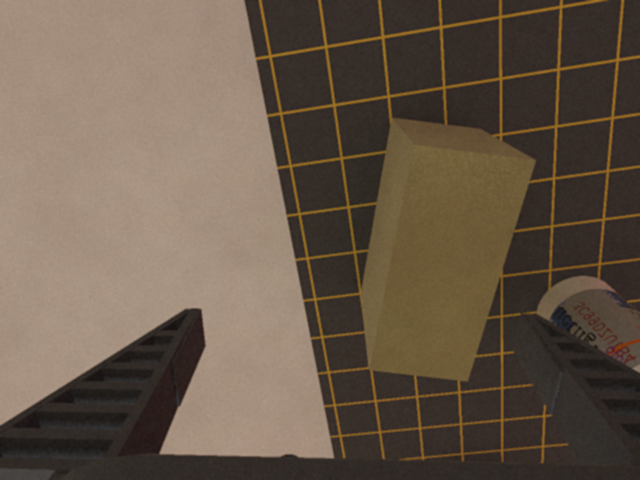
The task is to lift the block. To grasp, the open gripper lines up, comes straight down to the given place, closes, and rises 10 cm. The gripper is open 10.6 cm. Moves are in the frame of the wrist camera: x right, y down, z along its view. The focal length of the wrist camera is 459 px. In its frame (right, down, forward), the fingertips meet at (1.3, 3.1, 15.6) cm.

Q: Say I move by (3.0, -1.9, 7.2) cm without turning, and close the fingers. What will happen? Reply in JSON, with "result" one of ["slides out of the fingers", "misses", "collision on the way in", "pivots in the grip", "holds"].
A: {"result": "holds"}

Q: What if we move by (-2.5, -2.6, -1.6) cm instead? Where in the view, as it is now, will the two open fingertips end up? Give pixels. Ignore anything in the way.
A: (109, 251) and (455, 256)

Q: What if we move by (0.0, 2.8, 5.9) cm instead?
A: (235, 362) and (462, 366)
